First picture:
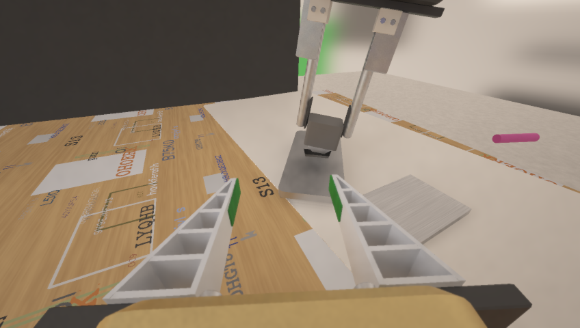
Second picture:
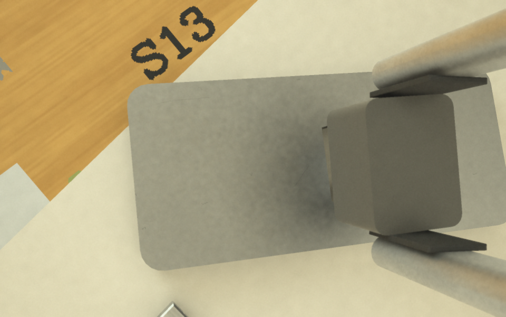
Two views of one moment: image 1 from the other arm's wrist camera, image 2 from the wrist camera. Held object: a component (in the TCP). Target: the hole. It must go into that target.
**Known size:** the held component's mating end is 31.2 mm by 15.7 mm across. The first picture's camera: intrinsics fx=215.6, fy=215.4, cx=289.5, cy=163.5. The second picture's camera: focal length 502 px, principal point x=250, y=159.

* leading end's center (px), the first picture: x=318, y=150
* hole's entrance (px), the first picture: x=317, y=153
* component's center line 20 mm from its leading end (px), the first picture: x=321, y=136
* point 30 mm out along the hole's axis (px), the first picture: x=319, y=130
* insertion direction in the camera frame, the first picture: [-0.01, 0.84, 0.54]
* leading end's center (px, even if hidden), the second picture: x=354, y=163
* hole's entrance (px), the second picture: x=350, y=161
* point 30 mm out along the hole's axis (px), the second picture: x=388, y=148
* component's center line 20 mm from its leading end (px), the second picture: x=380, y=163
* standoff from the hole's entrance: 0.4 cm
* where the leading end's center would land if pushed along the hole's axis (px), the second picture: x=350, y=164
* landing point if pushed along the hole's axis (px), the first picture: x=317, y=153
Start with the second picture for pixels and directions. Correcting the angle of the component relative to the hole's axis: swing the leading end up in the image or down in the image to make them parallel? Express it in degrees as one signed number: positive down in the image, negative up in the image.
7.7
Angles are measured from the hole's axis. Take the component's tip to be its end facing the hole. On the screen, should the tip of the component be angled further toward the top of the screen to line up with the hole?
No
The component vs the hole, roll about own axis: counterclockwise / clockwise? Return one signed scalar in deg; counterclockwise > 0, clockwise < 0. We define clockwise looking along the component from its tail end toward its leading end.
0.0
